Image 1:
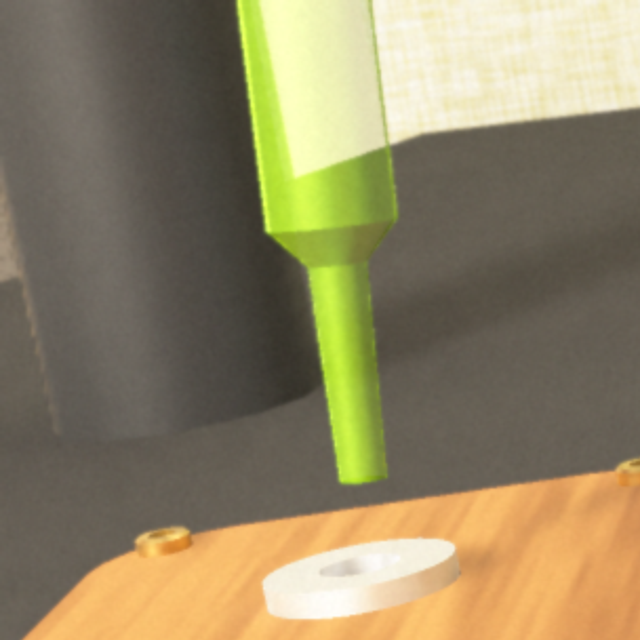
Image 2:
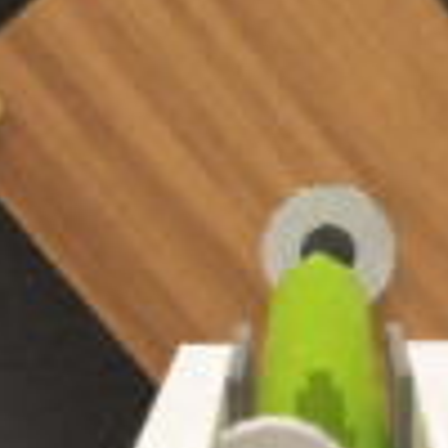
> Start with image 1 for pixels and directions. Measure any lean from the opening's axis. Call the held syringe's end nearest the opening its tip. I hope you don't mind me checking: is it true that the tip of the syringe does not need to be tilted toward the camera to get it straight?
Yes

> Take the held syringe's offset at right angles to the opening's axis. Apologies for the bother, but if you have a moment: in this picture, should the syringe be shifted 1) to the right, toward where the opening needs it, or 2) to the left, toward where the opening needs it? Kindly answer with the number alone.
2

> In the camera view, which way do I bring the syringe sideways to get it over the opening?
To the left

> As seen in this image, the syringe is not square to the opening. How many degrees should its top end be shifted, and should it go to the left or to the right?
4 degrees, to the left

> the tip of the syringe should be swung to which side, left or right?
right
